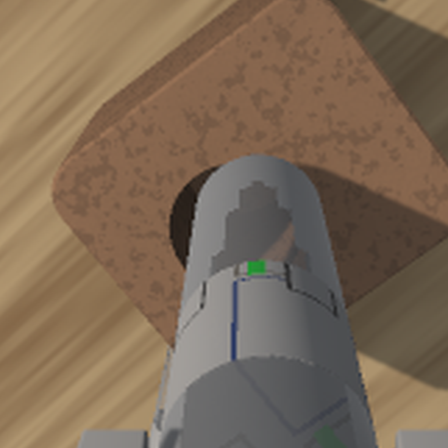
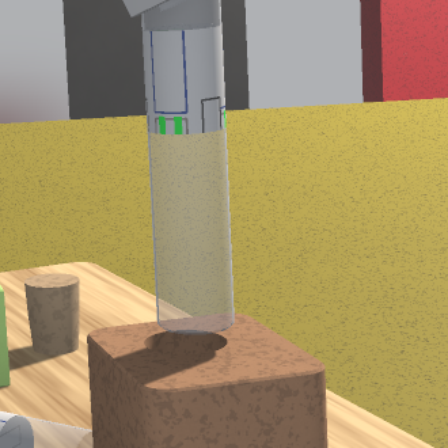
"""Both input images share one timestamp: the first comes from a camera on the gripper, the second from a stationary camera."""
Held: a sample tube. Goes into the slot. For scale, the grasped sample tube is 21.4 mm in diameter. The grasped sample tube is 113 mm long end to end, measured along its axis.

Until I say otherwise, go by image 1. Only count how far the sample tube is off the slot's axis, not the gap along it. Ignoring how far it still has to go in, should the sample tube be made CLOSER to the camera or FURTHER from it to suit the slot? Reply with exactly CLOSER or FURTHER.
FURTHER
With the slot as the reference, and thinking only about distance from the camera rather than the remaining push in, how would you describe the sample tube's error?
Closer to the camera than the target
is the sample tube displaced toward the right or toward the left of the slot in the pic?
toward the right
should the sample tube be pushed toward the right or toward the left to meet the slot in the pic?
toward the left
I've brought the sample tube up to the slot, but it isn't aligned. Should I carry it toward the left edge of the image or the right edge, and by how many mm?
The left edge, 4 mm
